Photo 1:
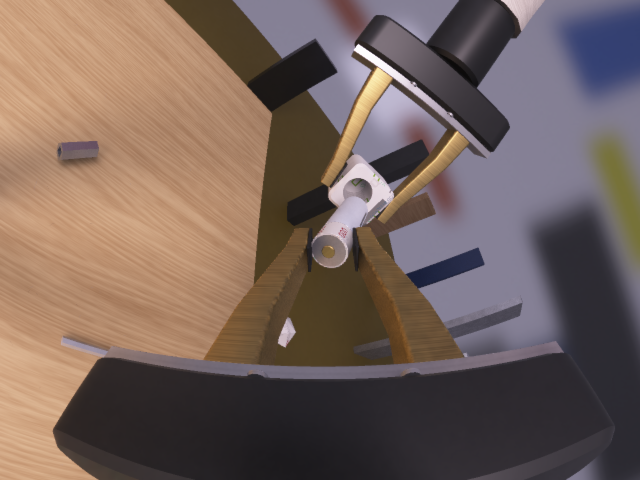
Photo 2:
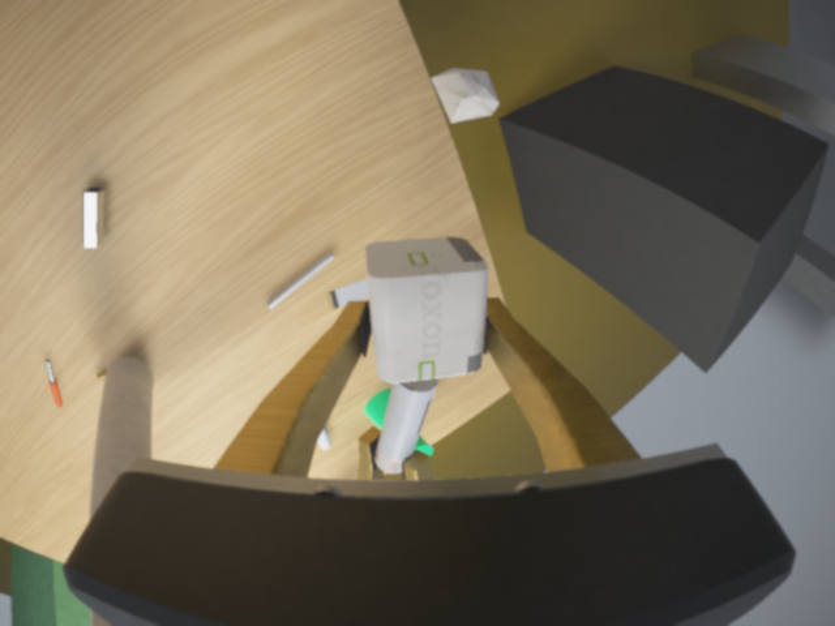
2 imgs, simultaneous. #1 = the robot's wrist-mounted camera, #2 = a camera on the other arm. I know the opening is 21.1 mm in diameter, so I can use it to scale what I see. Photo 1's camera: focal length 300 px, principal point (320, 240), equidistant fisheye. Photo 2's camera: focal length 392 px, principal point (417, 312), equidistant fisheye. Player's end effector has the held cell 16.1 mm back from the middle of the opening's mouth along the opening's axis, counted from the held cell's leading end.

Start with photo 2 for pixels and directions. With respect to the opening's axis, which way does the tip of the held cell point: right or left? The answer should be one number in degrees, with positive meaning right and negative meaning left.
13
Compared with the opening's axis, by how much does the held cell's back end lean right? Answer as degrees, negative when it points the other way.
-13
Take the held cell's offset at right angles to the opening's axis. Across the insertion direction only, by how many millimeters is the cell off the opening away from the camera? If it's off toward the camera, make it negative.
+7.8 mm
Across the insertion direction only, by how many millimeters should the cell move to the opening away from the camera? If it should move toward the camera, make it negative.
-7.8 mm
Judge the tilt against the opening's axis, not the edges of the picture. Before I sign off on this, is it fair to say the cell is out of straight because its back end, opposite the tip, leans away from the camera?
Yes
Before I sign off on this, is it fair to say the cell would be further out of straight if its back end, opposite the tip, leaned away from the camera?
Yes
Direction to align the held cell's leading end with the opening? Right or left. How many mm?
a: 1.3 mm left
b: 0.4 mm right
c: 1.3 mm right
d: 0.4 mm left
a
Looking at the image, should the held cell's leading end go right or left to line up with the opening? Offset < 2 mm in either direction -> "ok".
ok
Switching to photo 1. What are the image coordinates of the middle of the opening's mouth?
(357, 192)
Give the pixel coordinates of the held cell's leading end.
(354, 209)
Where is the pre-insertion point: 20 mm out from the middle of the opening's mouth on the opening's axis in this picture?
(360, 201)
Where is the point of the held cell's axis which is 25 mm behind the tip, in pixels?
(346, 222)
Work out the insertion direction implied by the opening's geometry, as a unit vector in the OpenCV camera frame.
[0.03, -0.44, 0.90]
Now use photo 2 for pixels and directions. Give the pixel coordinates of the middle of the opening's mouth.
(413, 355)
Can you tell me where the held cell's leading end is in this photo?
(417, 375)
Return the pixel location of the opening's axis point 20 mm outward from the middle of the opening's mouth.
(414, 395)
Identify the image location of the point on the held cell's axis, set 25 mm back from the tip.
(406, 413)
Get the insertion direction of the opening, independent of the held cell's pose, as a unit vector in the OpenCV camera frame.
[-0.02, -0.88, -0.47]
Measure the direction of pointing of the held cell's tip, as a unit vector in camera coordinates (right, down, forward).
[0.21, -0.80, -0.56]
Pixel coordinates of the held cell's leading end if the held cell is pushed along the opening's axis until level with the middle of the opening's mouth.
(416, 343)
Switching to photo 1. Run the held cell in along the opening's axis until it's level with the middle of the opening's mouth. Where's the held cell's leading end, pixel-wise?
(352, 201)
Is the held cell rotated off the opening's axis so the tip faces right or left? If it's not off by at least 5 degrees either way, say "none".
right
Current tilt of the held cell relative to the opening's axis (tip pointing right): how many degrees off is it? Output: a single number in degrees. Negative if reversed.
14
